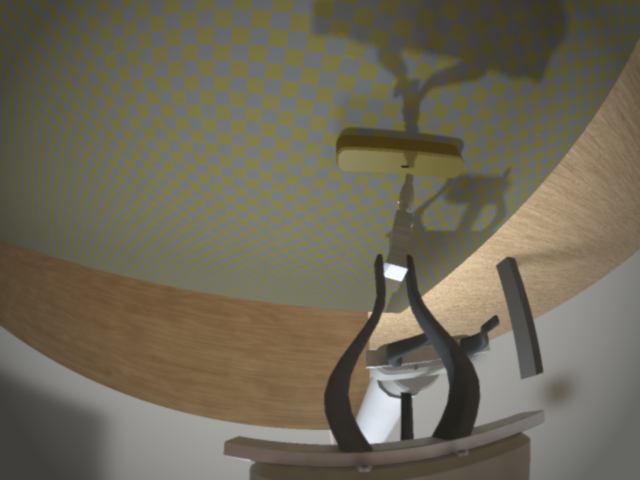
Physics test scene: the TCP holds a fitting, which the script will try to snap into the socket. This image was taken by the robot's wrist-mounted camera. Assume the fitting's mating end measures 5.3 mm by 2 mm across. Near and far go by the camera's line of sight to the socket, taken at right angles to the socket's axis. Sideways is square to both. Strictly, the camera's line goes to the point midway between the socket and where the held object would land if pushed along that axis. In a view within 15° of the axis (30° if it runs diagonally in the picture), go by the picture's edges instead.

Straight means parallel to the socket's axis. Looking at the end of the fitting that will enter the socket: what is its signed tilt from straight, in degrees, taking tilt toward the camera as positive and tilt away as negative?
-14°

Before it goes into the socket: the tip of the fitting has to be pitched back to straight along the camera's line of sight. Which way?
Toward the lens

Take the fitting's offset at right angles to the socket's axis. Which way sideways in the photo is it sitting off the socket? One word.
right

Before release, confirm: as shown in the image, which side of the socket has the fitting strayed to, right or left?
Right

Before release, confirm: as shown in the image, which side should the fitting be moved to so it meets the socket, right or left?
Left

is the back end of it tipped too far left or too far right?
left

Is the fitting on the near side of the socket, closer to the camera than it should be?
No
